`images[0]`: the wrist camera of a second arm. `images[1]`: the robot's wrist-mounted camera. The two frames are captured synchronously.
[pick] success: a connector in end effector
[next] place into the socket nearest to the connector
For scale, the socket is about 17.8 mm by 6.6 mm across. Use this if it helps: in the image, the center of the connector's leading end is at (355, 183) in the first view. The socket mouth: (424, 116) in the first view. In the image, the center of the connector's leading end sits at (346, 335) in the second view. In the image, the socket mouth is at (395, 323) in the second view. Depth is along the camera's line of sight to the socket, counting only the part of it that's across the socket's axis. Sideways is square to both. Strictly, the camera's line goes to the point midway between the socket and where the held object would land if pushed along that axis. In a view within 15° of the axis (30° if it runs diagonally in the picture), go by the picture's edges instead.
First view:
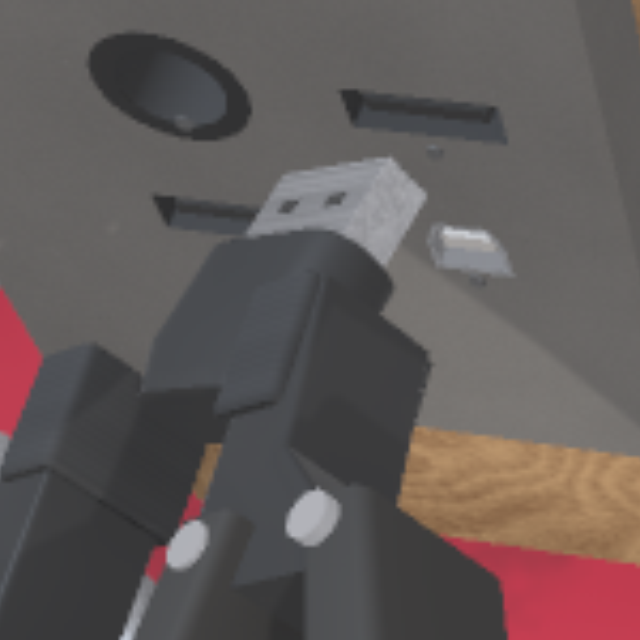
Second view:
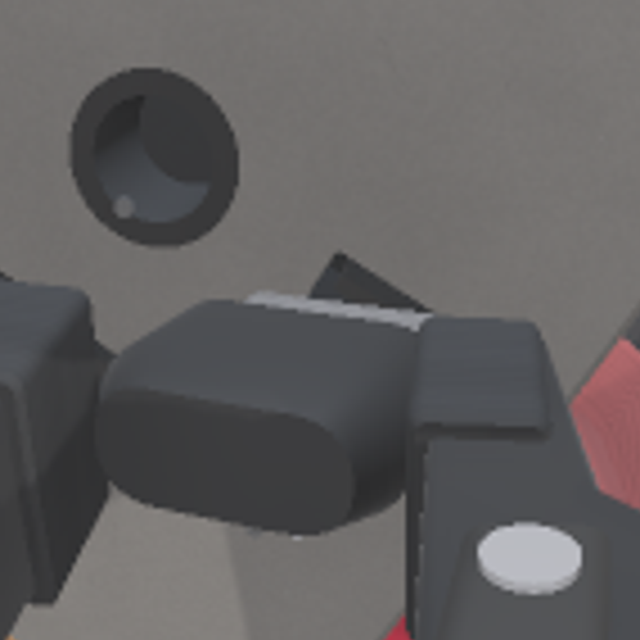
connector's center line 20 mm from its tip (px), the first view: (262, 333)
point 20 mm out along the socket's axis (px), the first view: (366, 268)
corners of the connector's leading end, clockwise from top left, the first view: (283, 172), (390, 154), (428, 194), (321, 210)
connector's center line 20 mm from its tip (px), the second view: (270, 411)
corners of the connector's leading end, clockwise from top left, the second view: (257, 290), (441, 314), (438, 380), (257, 354)
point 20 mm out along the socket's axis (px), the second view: (369, 414)
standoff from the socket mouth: 10.1 mm
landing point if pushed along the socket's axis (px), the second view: (361, 295)
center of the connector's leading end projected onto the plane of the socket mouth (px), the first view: (384, 109)

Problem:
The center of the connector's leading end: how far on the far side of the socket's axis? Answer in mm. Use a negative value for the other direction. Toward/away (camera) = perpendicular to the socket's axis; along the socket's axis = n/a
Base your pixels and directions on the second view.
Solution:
-1.6

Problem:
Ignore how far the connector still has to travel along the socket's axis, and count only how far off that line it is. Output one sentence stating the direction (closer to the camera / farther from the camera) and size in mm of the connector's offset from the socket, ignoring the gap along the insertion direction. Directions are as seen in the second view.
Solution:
The connector is 1.6 mm closer to the camera.

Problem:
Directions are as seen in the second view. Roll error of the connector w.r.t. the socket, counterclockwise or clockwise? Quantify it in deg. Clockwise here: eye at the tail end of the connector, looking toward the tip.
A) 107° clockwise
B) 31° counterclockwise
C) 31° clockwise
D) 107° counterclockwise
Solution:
B

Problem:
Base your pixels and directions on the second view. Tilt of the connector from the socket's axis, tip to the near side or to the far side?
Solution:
far side

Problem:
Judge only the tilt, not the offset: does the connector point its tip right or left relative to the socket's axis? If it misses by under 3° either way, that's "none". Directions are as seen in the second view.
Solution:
right

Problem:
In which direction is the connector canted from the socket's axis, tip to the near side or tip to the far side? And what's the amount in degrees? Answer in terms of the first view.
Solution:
near side, 3°

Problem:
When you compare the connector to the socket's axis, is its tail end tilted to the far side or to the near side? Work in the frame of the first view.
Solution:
far side
